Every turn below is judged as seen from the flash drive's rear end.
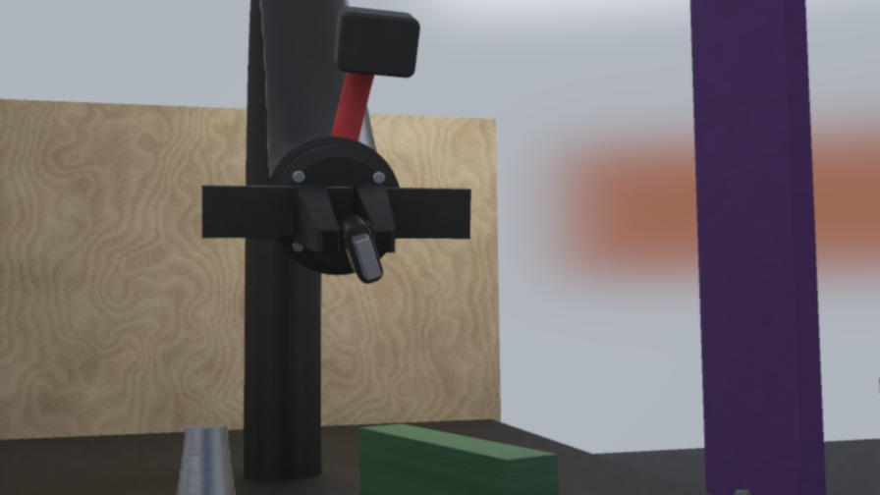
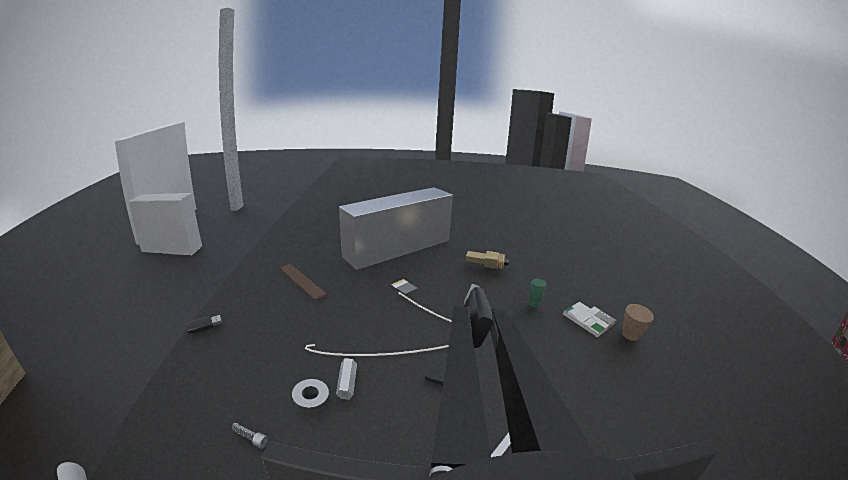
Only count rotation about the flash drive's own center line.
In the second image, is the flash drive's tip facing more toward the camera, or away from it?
away
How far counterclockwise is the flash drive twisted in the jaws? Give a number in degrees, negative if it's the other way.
-18.9
